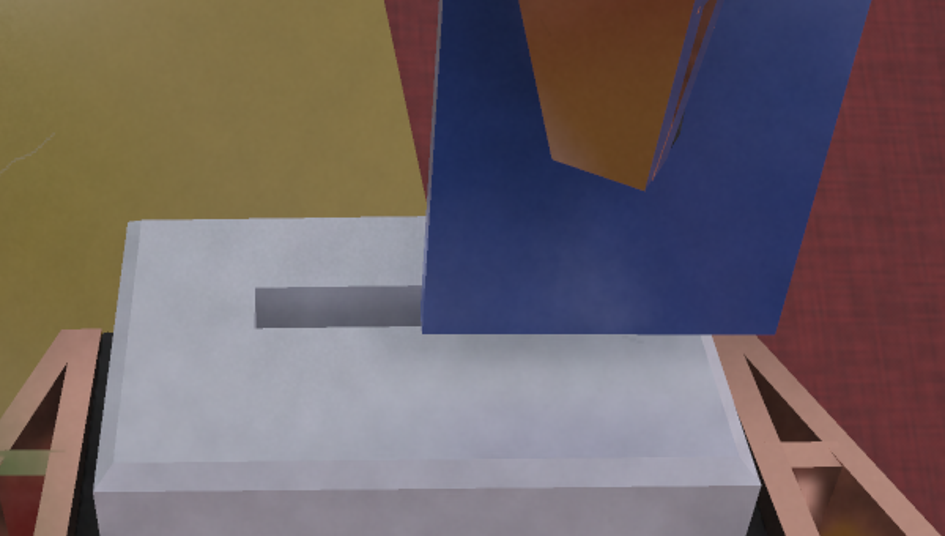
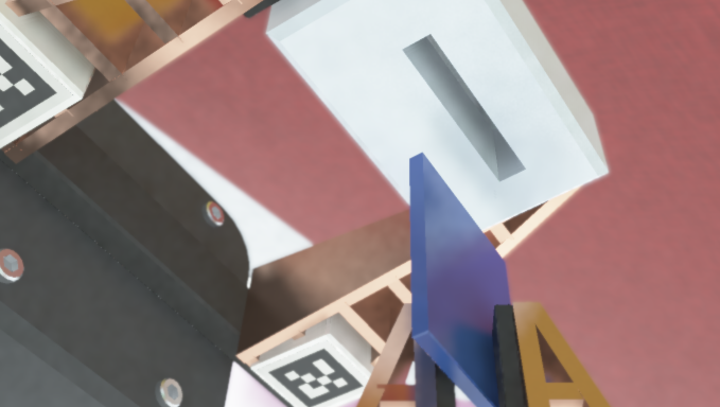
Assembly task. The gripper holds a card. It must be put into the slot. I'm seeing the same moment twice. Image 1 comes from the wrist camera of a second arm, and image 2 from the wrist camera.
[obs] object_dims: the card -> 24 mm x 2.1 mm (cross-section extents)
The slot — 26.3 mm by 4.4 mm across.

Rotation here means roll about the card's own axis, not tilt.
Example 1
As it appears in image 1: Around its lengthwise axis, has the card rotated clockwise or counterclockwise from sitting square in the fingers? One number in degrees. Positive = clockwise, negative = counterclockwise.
-31
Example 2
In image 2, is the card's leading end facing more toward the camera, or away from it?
Away
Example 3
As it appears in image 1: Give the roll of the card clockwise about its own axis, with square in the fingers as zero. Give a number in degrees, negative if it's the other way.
-31
